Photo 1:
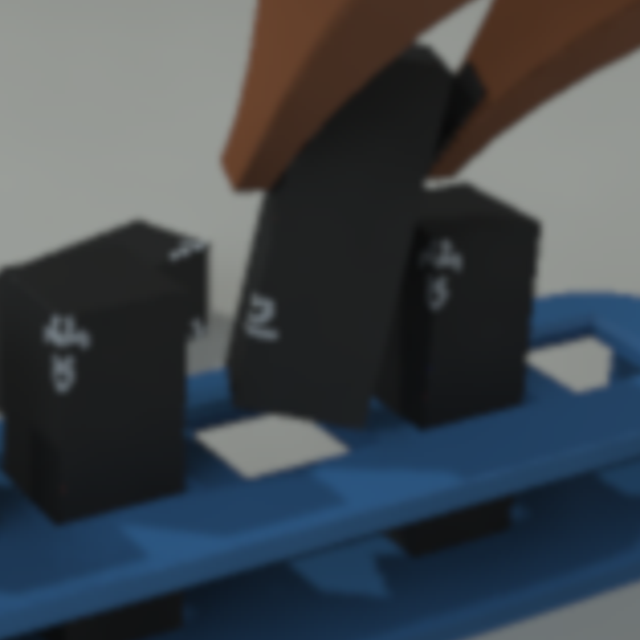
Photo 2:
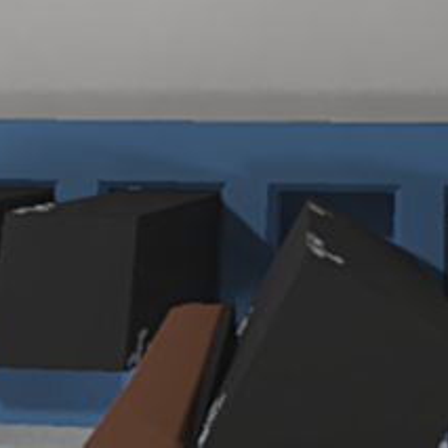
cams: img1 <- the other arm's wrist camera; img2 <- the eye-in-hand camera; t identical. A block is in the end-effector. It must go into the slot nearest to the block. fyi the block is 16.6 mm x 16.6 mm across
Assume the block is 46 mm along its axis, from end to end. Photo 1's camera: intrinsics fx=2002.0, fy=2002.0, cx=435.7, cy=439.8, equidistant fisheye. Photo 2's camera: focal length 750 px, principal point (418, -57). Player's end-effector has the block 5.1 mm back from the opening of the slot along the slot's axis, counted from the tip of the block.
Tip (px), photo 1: (291, 397)
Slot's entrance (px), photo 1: (273, 427)
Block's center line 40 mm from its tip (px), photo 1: (364, 94)
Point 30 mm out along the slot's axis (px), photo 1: (284, 208)
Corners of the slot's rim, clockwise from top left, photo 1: (179, 413), (295, 386), (370, 440), (250, 471)
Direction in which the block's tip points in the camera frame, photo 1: [-0.24, 0.92, 0.32]
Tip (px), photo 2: (331, 281)
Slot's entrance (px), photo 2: (332, 256)
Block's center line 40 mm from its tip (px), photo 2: (342, 375)
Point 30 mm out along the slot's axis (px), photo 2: (278, 305)
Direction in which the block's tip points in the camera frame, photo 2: [-0.14, 0.23, 0.96]
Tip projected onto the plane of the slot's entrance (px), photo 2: (338, 274)
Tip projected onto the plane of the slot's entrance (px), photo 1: (289, 433)
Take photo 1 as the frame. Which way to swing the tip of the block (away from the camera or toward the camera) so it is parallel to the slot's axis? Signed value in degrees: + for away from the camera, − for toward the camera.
7
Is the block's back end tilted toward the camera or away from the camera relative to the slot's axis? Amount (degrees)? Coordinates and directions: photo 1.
Away, 7°
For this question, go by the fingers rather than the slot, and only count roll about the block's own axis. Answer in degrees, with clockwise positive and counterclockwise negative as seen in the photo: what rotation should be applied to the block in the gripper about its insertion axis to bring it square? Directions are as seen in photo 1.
-28°
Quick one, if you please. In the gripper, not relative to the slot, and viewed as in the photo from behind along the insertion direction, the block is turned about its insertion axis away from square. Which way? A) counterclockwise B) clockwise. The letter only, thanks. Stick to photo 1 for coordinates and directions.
B
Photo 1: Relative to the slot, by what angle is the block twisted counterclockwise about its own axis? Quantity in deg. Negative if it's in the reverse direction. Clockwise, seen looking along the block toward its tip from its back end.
-28
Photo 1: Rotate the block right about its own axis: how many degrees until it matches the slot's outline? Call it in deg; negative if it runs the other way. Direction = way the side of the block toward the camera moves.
28
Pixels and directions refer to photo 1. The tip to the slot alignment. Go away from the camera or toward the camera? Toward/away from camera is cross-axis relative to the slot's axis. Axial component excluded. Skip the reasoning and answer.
Away
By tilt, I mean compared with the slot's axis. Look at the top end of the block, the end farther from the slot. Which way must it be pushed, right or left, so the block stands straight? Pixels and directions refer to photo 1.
Left
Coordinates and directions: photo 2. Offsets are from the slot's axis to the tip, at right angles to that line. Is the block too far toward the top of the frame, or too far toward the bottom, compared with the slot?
Too far toward the bottom
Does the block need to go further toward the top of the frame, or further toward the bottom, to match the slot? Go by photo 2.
Further toward the top
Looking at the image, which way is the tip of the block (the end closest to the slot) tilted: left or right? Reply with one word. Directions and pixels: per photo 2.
left
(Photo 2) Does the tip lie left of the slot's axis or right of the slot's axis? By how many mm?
Right, 0.9 mm
